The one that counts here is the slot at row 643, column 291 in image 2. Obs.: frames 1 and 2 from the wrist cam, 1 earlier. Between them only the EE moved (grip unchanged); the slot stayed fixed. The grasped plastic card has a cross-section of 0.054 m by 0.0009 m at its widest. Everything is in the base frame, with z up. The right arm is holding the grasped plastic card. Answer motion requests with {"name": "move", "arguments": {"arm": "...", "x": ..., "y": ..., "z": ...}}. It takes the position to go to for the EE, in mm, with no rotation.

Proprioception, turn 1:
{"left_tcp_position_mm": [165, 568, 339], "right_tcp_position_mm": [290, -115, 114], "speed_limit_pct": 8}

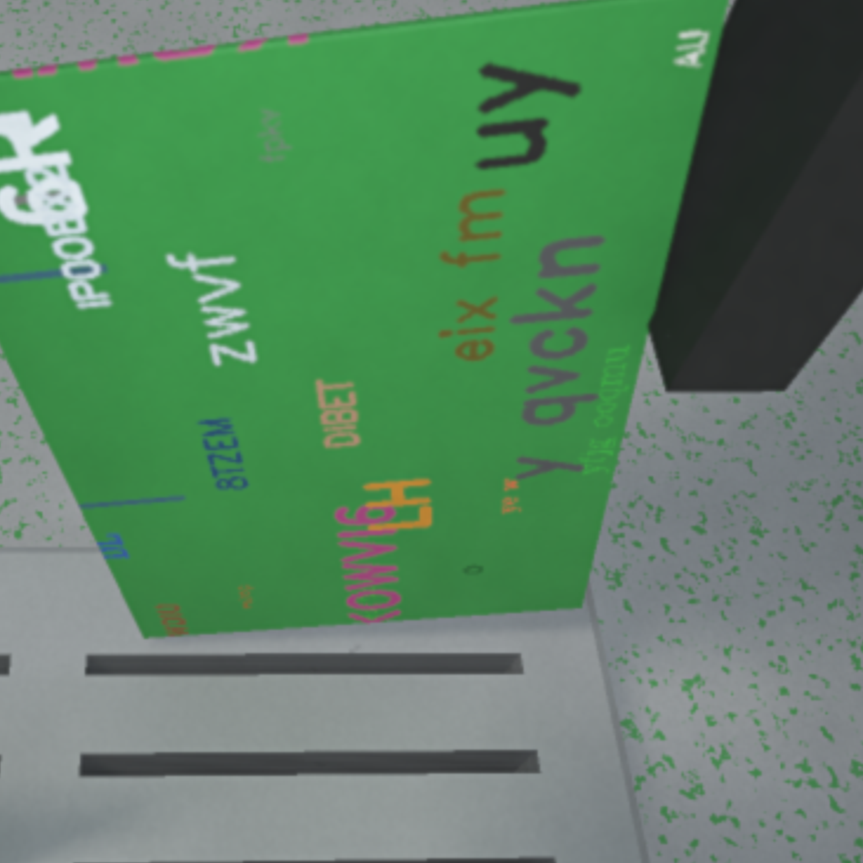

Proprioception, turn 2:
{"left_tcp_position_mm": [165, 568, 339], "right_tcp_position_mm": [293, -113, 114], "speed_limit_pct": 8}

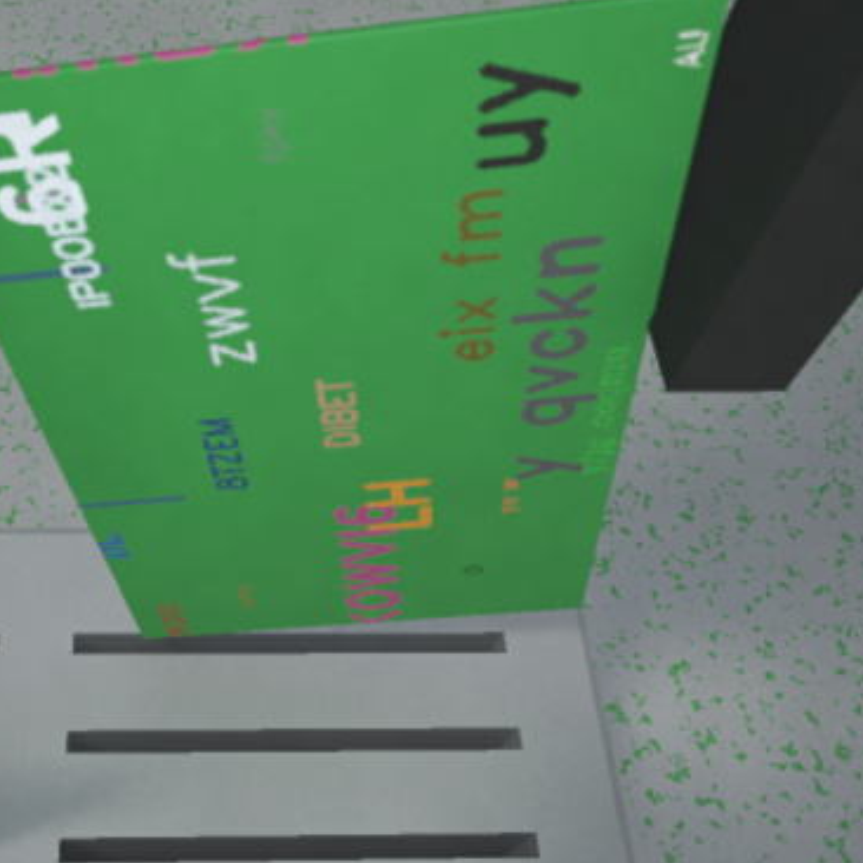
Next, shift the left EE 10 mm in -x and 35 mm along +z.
{"name": "move", "arguments": {"arm": "left", "x": 155, "y": 568, "z": 374}}
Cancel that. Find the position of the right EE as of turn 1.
[290, -115, 114]
